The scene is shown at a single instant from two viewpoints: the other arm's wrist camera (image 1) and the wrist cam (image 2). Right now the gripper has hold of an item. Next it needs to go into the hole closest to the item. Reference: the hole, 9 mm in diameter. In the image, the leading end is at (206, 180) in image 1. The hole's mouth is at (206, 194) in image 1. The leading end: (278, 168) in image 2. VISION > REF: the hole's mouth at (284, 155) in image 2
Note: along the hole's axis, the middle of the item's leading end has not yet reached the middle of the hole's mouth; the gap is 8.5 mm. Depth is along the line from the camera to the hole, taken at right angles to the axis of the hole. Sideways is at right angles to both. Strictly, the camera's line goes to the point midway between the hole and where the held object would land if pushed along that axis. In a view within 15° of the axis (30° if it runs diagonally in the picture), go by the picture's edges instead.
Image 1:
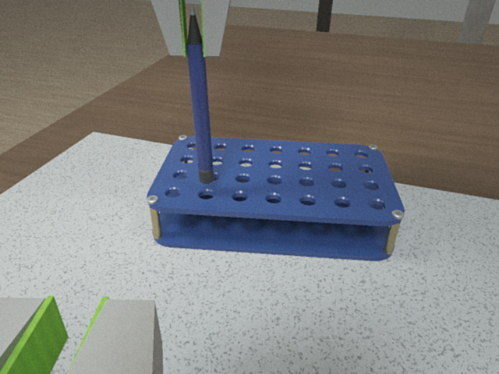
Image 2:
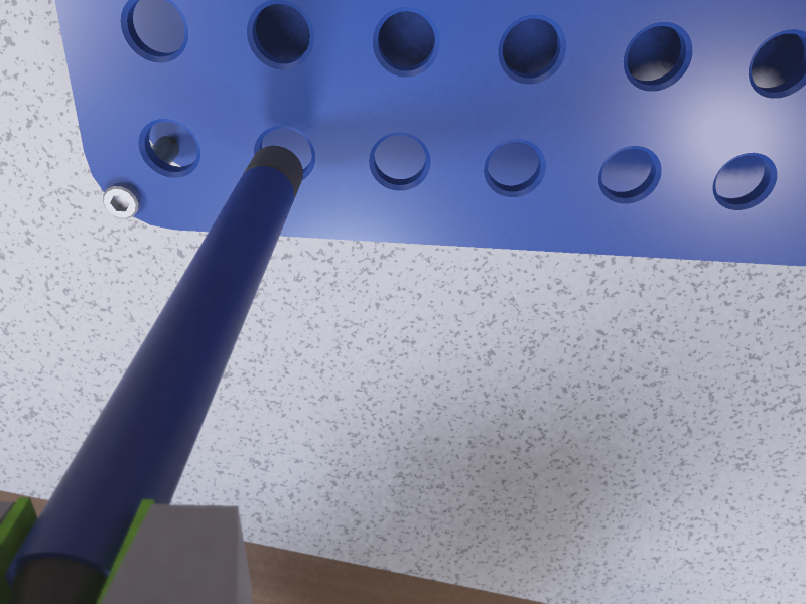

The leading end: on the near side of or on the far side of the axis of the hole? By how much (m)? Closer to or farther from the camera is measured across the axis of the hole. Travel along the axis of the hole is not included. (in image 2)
0.0011 m to the near side
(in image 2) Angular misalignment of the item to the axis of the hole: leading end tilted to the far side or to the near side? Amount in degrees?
1° to the near side
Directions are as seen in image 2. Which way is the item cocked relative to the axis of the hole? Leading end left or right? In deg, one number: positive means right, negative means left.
1
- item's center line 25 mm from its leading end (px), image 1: (203, 141)
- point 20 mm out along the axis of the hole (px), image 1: (204, 164)
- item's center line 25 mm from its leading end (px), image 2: (241, 242)
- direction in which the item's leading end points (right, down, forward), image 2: [0.05, -0.54, 0.84]
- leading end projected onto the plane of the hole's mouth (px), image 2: (286, 149)
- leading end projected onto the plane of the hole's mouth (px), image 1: (207, 193)
